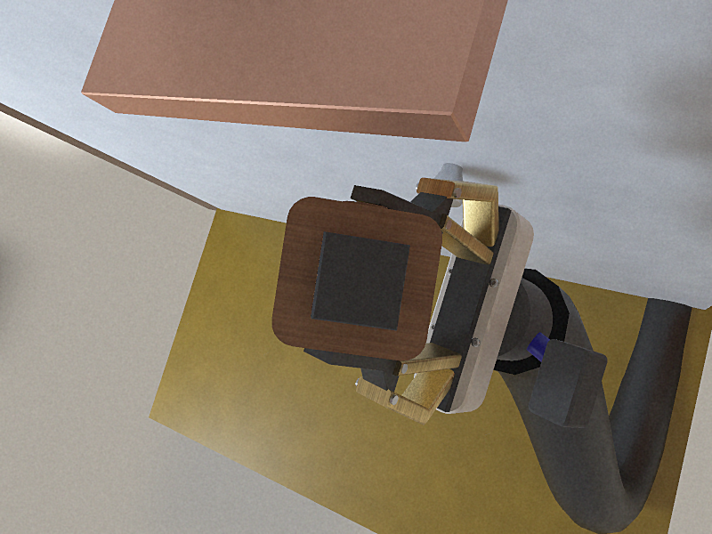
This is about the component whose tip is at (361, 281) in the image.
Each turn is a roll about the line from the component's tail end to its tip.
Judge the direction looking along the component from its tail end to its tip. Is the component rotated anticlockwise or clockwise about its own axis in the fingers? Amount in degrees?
8.3° clockwise

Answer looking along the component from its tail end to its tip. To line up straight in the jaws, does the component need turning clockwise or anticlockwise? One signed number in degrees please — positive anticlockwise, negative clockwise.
8.3

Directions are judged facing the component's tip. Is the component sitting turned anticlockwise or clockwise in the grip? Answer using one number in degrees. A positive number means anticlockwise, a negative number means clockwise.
8.3

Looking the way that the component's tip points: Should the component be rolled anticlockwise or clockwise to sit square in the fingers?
anticlockwise
